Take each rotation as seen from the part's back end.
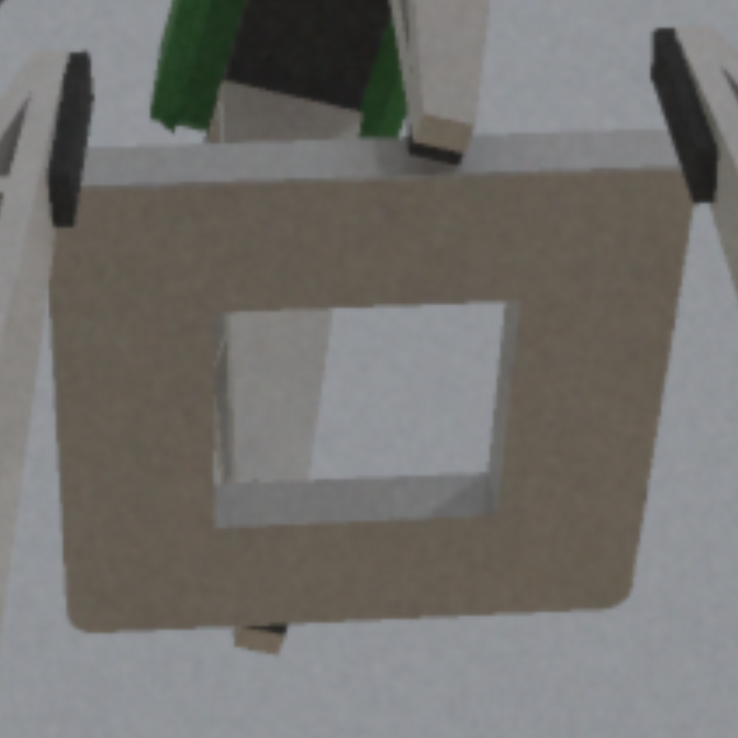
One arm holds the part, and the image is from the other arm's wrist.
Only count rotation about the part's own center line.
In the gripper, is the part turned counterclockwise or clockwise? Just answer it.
Clockwise
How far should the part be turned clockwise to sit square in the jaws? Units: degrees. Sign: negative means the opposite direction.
-13
